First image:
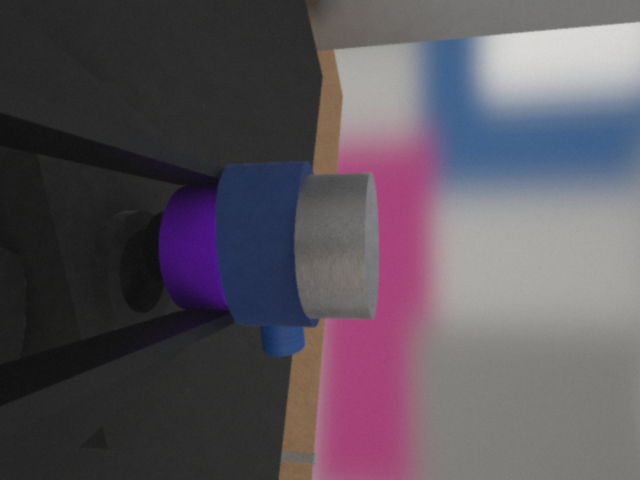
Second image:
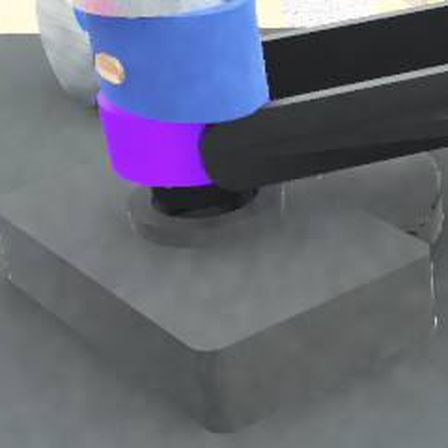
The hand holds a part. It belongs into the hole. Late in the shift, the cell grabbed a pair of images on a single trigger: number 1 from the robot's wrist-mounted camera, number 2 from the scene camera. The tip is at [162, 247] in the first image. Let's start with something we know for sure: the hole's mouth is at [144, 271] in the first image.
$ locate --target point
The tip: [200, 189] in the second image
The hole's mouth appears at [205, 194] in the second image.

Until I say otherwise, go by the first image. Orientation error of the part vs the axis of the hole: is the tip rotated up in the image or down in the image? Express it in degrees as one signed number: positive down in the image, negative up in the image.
0
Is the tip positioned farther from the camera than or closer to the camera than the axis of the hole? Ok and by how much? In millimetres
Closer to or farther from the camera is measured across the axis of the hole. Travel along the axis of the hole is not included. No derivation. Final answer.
farther, 2.2 mm
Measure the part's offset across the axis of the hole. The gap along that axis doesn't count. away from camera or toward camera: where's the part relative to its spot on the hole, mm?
away from camera, 2.2 mm
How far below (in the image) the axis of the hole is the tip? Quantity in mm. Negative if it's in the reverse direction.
-8.5
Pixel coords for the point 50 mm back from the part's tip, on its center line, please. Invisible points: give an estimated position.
[296, 246]
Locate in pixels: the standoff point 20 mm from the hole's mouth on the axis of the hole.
[196, 271]
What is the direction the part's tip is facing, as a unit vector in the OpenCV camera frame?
[-0.98, 0.01, 0.20]
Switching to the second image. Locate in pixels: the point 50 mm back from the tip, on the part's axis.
[168, 7]
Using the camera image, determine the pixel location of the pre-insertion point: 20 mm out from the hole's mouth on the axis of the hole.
[193, 127]
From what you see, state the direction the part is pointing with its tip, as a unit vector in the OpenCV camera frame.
[0.04, 0.80, 0.59]
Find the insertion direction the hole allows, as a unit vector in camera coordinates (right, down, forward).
[0.04, 0.80, 0.59]
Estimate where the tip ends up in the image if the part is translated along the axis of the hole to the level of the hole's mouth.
[204, 207]
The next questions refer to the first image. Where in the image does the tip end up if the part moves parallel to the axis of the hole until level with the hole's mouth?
[148, 247]
